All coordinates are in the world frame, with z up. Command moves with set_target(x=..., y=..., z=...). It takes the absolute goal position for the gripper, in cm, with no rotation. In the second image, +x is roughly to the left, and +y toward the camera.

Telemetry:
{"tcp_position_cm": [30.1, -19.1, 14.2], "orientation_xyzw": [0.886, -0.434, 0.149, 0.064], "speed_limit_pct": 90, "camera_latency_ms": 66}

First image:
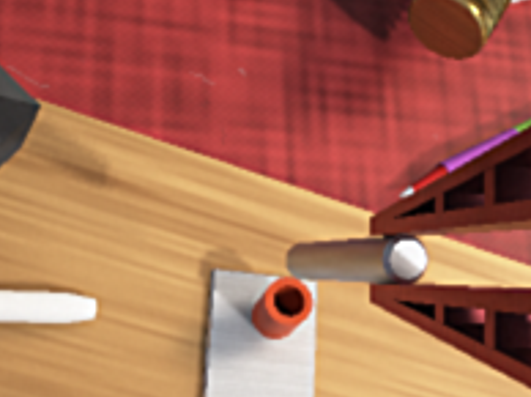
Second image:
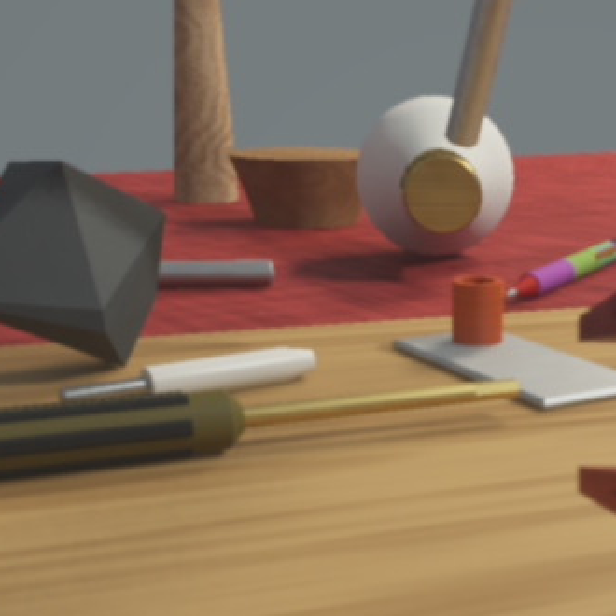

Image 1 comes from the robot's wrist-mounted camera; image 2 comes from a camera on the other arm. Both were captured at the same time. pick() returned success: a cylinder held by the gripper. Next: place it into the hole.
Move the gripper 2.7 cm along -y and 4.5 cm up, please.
set_target(x=30.1, y=-21.8, z=18.7)
